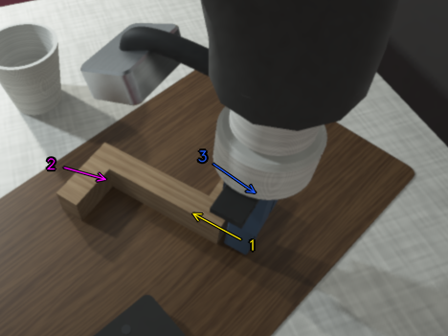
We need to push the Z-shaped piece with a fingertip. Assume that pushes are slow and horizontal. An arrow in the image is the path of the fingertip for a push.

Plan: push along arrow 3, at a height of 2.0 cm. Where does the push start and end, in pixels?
From (213, 163) to (254, 192)

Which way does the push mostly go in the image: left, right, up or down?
right

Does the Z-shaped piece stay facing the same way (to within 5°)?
No.
